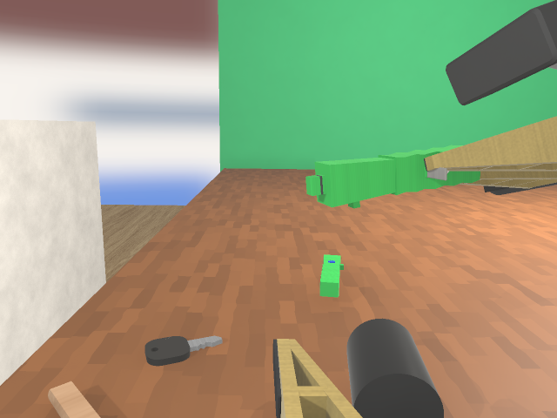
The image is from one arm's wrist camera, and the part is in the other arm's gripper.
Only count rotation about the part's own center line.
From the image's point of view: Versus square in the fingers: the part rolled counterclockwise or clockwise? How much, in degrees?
clockwise, 18°

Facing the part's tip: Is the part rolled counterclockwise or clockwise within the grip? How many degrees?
clockwise, 18°

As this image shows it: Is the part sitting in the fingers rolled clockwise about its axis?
yes
